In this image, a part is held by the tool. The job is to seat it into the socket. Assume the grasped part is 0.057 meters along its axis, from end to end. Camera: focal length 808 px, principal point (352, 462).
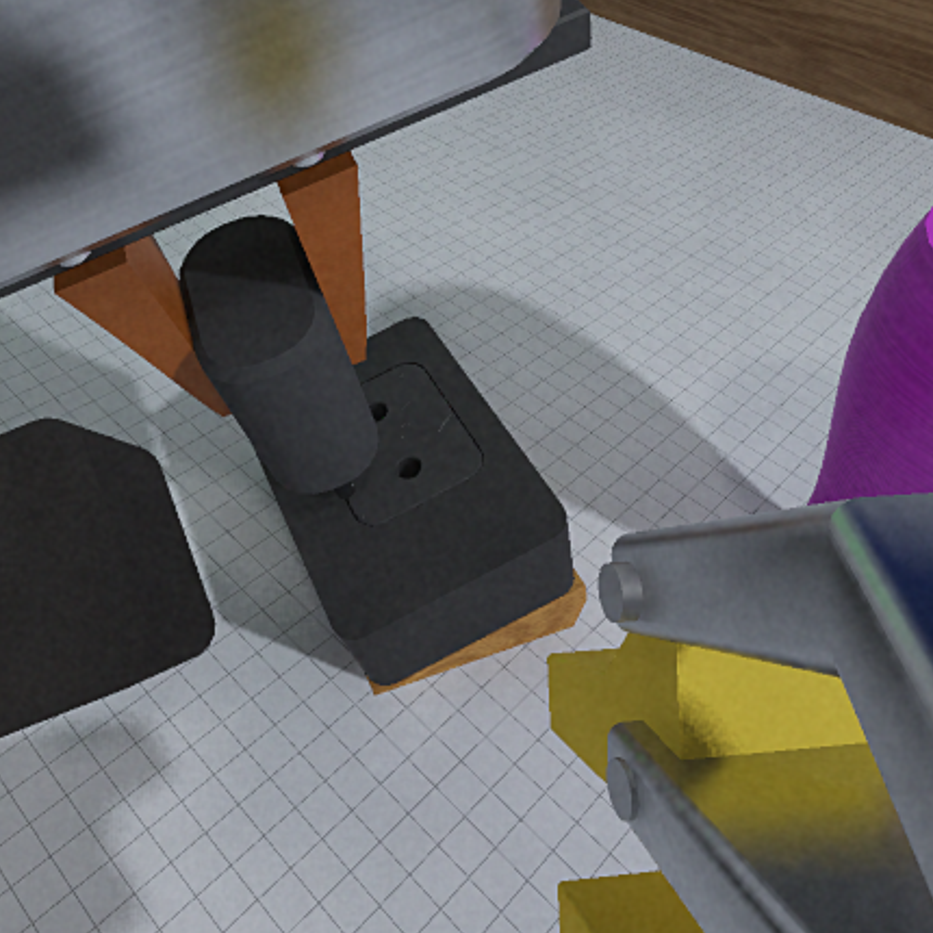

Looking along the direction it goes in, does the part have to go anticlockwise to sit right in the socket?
Yes

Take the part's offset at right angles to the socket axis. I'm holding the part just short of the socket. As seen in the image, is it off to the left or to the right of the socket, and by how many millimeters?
To the left, 14 mm

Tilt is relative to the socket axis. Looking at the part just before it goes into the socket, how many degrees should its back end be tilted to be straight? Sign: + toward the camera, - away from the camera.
-4°
